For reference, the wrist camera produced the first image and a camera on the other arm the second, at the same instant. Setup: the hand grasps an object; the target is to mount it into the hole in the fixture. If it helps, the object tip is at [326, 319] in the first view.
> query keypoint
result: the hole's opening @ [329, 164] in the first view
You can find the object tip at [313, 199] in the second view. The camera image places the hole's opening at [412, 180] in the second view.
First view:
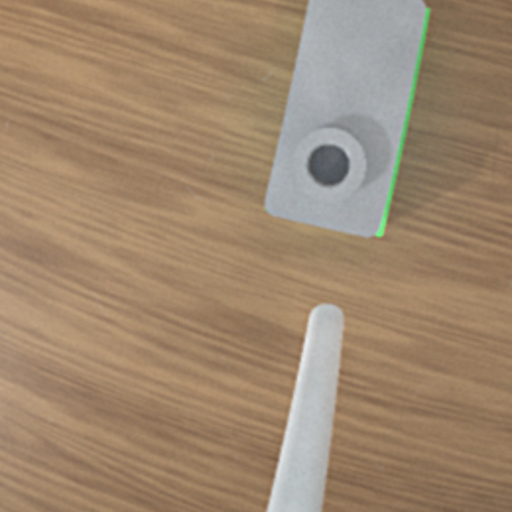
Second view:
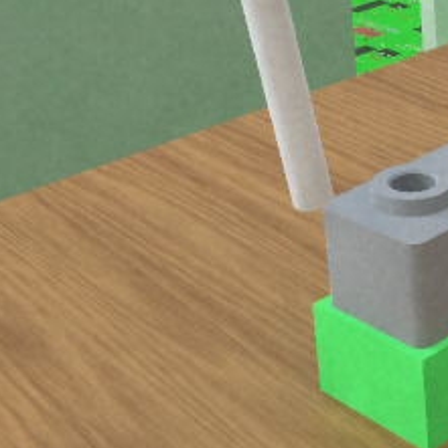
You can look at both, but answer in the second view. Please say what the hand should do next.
Swing the object's back end 7° right and 10° away from the camera, pivoting on its tip. Shift the object 25 mm right and 36 mm away from the camera. Then guide it straight in.
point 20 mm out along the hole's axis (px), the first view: [325, 167]
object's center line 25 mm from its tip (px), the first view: [320, 360]
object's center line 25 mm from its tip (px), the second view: [291, 110]
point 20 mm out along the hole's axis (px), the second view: [408, 111]
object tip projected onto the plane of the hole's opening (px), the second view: [318, 253]
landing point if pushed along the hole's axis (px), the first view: [329, 308]
